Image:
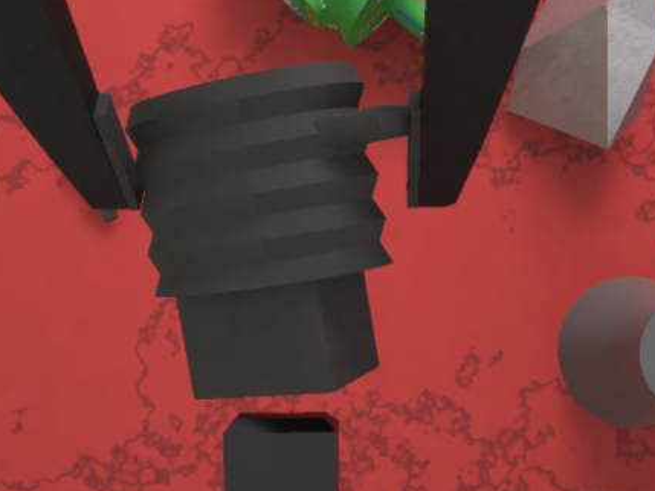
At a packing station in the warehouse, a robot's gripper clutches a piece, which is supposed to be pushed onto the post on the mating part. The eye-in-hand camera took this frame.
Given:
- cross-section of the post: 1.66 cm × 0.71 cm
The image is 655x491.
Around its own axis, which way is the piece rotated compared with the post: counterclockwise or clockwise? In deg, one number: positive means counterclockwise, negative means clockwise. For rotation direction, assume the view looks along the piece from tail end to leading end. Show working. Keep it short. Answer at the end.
Across its leading end, its midline runs from (221, 386) to (359, 378)
Matched to the post, that would run from (206, 396) to (368, 369)
So it's rolled about 26° clockwise
So: -26
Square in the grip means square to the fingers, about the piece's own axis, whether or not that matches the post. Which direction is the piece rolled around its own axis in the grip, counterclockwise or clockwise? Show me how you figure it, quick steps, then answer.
Across its leading end, its midline runs from (221, 386) to (359, 378)
Square in the fingers, that would run from (206, 396) to (368, 369)
So it's rolled about 26° clockwise
So: Clockwise
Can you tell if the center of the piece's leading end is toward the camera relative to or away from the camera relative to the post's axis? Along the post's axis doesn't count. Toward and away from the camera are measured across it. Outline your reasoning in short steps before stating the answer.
Leading end at (287, 383), post at (282, 415)
Gap along the axis ≈ 4.4 mm
Pushed straight on, it lands at (287, 411)
Its miss has a component of 3.1 px away from the camera
Scale that way ≈ 1.56 px/mm
Offset = 3.1 / 1.56 = 2.0 mm
So: Away
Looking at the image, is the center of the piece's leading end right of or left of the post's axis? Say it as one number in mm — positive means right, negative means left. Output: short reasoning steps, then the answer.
Leading end at (287, 383), post at (282, 415)
Gap along the axis ≈ 4.4 mm
Pushed straight on, it lands at (287, 411)
Its miss has a component of 5.9 px right
Scale that way ≈ 6.64 px/mm
Offset = 5.9 / 6.64 = 0.9 mm
So: 0.9
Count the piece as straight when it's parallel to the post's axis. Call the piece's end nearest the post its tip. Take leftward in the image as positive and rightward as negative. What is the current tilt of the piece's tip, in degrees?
-9°
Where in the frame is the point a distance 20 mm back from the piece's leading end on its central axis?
(265, 254)
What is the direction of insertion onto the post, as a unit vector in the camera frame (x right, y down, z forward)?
[0.01, 1.00, 0.04]
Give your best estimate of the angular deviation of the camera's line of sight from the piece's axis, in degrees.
79
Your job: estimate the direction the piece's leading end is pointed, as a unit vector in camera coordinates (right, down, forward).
[0.16, 0.99, 0.06]
